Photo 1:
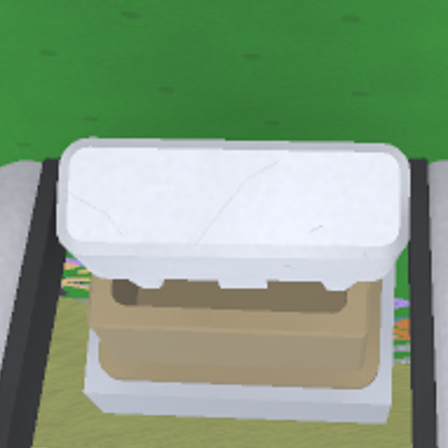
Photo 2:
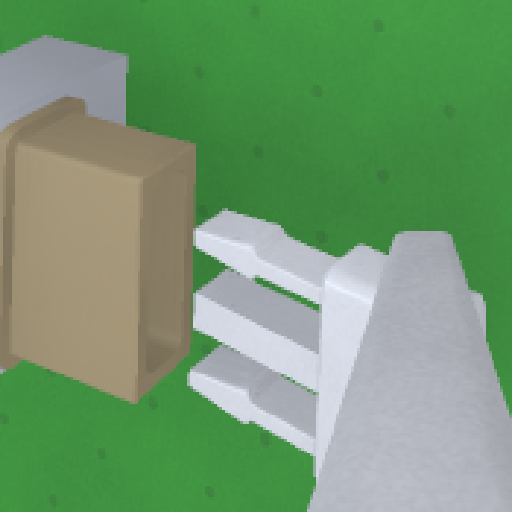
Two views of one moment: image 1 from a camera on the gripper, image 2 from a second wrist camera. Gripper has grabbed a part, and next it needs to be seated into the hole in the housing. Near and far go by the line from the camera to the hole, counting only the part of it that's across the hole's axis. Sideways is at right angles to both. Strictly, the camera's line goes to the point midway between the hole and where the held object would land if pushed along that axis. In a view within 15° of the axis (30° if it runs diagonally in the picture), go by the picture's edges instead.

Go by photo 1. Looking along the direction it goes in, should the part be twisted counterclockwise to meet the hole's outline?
No.
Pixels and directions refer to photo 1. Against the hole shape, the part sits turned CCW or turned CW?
CCW
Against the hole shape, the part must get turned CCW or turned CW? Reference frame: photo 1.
CW
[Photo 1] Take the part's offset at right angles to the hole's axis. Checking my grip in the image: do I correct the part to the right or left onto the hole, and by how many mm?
Left, 2.0 mm
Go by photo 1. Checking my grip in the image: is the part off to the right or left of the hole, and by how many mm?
Right, 2.0 mm
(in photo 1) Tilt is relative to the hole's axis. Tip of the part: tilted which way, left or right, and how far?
2° to the left
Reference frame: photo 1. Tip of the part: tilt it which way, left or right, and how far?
2° to the right
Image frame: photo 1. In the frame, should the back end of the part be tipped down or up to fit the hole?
up
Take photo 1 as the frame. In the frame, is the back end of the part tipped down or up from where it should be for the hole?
down
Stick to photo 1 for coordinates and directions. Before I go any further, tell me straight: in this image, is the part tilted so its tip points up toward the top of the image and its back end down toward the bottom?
Yes
